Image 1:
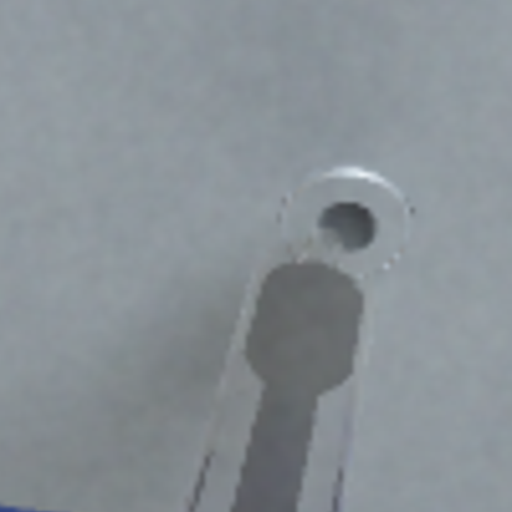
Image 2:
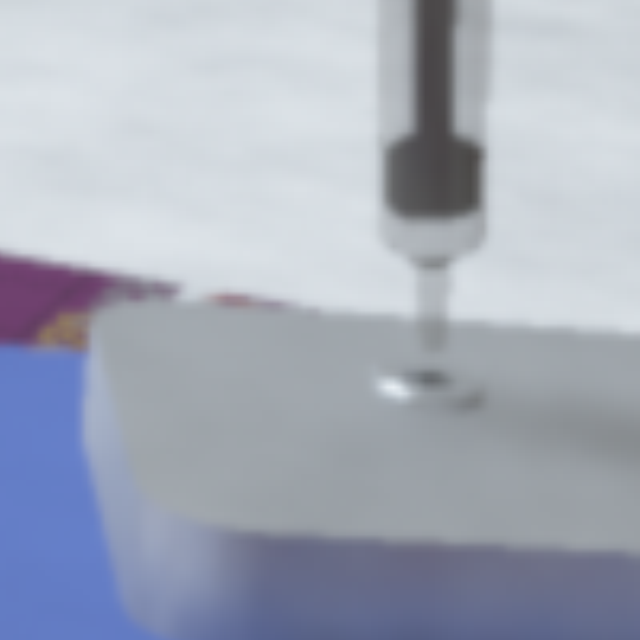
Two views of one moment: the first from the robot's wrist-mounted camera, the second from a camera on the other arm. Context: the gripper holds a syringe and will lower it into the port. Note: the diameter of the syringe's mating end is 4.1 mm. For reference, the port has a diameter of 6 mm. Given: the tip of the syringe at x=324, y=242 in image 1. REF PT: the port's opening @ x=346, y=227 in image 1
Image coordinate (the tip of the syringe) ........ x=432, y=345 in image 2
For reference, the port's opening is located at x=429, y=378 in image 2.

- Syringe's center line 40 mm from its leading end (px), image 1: x=282, y=430
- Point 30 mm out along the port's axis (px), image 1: x=355, y=411
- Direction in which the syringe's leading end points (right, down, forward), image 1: [0.14, -0.39, 0.91]
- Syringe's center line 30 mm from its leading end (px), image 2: x=433, y=89
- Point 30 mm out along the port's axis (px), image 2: x=467, y=117
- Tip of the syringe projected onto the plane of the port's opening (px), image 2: x=426, y=385
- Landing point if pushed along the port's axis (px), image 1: x=323, y=216
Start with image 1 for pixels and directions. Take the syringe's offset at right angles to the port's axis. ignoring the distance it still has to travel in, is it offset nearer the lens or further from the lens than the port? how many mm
nearer the lens, 1.4 mm
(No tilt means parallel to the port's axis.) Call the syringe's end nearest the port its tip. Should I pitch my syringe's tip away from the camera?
No.
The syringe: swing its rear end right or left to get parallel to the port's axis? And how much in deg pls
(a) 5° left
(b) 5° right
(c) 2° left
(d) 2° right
b
